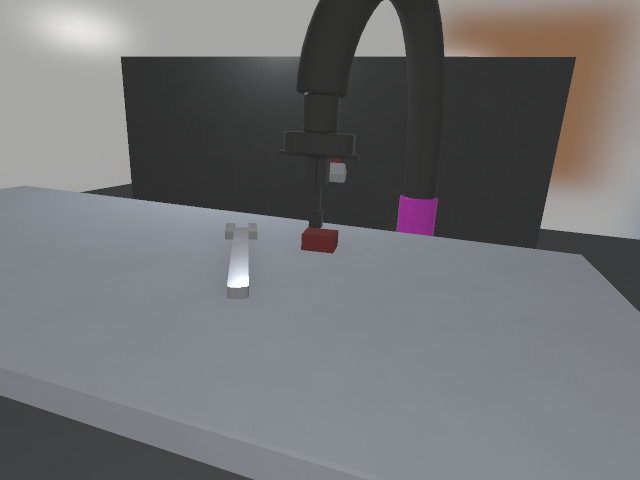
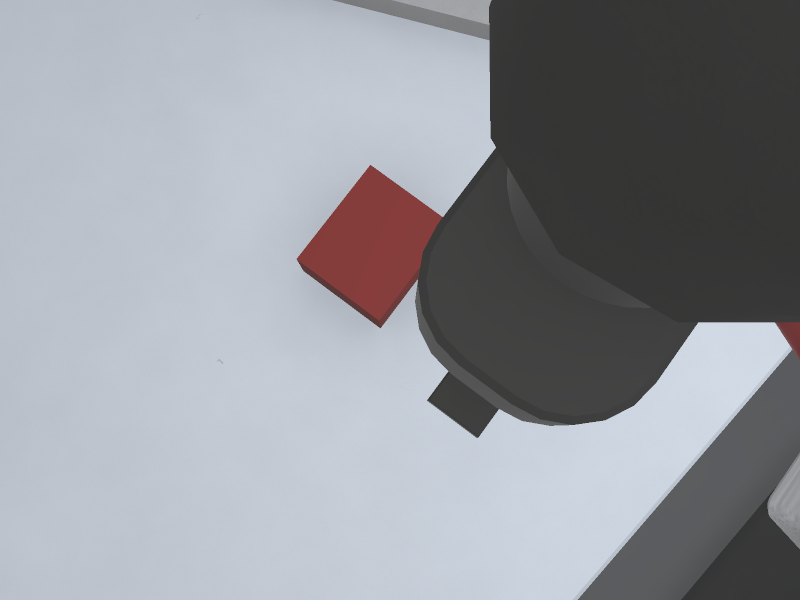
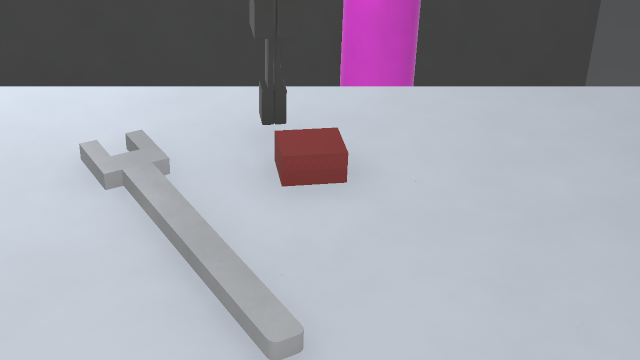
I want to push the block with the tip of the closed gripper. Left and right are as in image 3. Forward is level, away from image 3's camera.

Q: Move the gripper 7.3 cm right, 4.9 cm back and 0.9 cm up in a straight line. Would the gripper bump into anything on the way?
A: Yes
